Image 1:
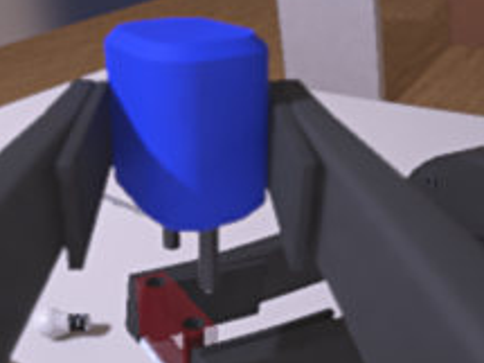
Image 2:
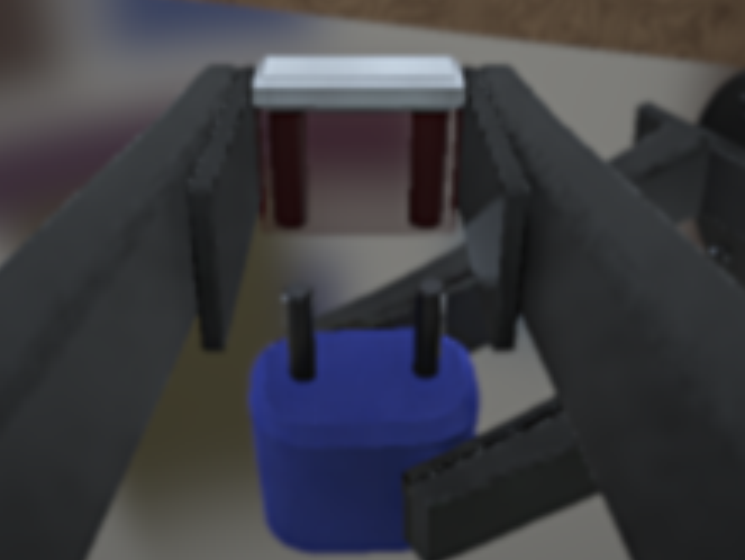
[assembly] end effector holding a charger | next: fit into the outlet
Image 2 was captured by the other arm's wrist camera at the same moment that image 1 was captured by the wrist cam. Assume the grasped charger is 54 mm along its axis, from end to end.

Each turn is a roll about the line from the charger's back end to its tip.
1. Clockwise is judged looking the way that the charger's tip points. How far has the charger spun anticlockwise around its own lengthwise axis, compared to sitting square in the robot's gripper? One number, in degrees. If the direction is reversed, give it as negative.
26

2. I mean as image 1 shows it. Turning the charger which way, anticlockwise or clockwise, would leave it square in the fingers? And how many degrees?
26° clockwise

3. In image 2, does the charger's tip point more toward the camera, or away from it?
toward

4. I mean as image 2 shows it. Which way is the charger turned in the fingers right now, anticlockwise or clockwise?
clockwise

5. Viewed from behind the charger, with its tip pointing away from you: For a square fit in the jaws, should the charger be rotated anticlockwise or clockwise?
clockwise
